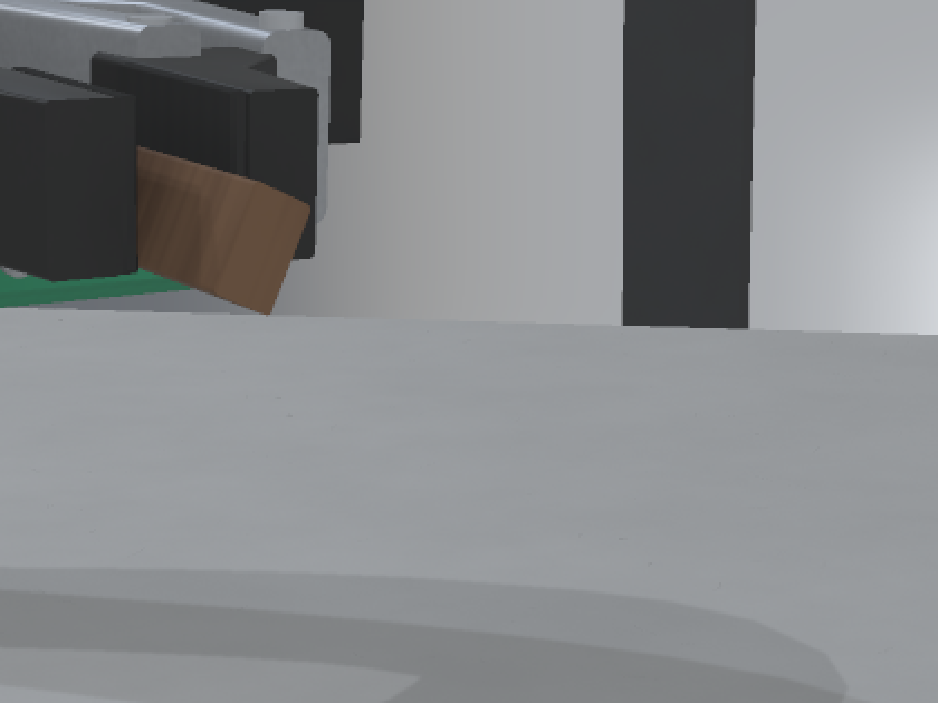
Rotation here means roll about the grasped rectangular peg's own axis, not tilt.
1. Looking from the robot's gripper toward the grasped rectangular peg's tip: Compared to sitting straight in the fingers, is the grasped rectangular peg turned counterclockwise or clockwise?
counterclockwise
